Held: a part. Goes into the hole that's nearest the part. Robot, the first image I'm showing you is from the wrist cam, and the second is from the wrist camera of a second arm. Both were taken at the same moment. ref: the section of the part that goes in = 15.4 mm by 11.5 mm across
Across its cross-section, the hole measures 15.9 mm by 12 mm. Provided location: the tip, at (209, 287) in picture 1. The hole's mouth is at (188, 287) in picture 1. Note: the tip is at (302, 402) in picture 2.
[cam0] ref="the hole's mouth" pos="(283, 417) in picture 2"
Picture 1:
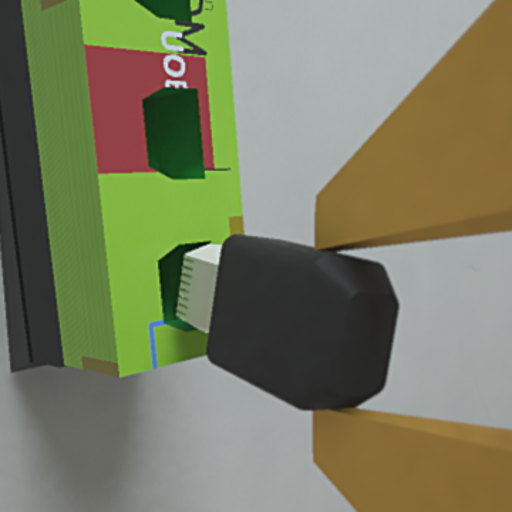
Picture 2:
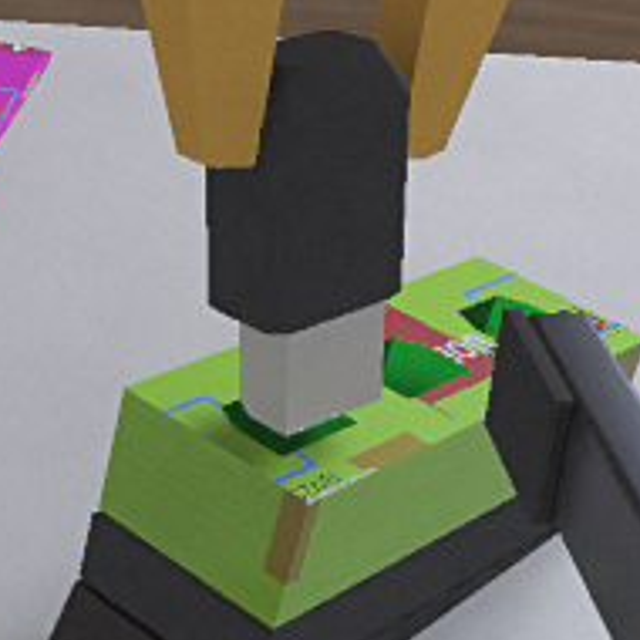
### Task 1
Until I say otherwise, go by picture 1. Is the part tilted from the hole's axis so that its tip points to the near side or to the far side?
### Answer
Far side
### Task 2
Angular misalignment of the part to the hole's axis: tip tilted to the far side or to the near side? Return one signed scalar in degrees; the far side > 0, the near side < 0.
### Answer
+10
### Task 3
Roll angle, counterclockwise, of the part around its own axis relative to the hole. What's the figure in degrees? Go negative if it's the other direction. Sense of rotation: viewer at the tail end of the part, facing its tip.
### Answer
-11
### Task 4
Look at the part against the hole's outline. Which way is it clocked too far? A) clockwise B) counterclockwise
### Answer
A
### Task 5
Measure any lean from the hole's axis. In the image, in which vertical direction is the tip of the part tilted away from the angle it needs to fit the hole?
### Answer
Up
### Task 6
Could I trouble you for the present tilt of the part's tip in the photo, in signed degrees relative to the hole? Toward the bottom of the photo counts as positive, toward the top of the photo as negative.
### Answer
-8°
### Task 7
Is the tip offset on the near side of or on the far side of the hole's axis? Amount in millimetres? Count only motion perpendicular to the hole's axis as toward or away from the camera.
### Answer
Far side, 2.1 mm
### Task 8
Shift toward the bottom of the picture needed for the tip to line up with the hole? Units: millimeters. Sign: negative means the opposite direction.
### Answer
+0.4
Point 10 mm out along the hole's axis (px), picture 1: (223, 290)
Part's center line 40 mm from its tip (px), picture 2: (308, 89)
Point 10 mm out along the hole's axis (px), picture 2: (302, 348)
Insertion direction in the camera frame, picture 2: [-0.15, 0.85, 0.50]
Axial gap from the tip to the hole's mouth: 3.3 mm
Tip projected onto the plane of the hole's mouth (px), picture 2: (296, 425)
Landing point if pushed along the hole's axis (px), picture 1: (197, 286)
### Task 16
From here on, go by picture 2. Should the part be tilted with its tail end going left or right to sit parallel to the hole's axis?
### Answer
Right
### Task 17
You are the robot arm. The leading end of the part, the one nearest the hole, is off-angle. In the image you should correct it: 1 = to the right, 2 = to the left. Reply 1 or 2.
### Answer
2
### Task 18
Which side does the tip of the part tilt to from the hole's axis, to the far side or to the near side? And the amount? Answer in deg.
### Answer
0 degrees
